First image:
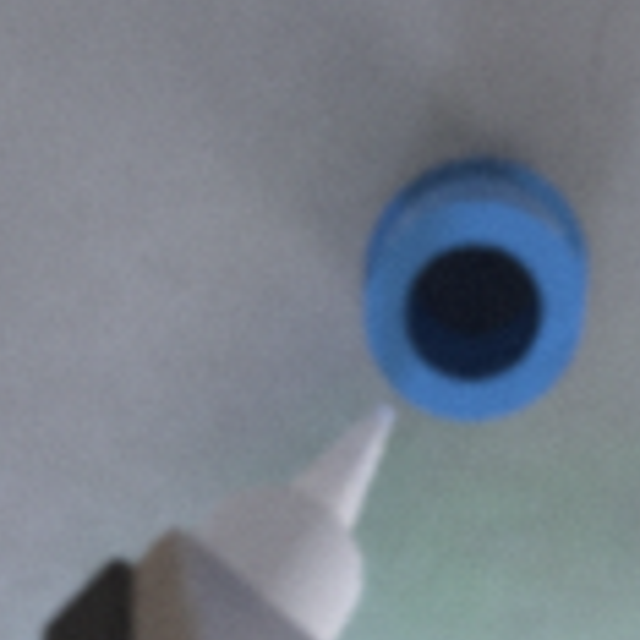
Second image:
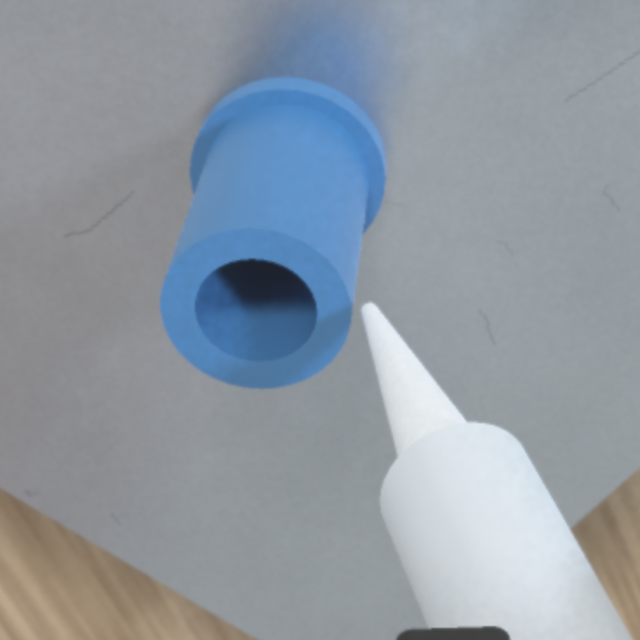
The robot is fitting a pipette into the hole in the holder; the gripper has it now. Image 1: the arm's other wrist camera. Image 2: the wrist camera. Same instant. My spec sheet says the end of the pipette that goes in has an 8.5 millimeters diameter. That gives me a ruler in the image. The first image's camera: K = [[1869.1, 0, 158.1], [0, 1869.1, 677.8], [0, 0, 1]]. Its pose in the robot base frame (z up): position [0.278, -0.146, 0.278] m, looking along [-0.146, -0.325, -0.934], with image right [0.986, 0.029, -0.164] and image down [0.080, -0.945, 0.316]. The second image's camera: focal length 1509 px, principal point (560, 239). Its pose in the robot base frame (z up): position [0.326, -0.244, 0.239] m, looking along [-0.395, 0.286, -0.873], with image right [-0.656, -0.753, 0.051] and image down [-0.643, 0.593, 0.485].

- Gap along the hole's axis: 1 mm
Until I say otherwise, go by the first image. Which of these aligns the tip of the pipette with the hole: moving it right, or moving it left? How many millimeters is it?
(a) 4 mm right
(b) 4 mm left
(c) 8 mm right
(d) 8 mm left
c
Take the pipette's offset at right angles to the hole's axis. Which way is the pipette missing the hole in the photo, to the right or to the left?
It's missing it to the left.
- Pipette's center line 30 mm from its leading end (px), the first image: (285, 554)
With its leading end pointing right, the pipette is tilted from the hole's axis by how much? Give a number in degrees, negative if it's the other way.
+12.1
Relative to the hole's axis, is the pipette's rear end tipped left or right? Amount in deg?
Left, 12.1 deg
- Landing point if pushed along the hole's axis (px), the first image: (385, 410)
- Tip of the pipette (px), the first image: (384, 413)
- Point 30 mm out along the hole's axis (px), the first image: (470, 365)
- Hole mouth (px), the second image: (256, 311)
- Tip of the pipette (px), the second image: (368, 309)
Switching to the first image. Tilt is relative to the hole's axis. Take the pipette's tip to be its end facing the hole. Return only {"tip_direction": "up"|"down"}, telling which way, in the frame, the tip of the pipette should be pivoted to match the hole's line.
{"tip_direction": "down"}
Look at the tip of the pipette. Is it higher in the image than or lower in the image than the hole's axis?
Lower
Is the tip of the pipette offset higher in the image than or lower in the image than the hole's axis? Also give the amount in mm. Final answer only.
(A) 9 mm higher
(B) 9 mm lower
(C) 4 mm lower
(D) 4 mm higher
B
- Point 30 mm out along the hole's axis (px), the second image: (214, 487)
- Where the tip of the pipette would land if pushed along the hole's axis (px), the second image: (369, 302)
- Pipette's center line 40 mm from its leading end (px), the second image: (484, 546)
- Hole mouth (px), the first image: (472, 313)
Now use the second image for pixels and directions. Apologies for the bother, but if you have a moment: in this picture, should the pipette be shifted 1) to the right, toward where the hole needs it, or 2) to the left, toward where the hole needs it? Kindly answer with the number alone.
2
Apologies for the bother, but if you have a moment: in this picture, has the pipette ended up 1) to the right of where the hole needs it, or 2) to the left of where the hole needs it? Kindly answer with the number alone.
1
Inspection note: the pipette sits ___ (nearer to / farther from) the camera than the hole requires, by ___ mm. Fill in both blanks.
Nearer to, 3 mm
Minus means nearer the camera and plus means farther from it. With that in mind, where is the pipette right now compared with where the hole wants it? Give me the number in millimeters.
-3 mm
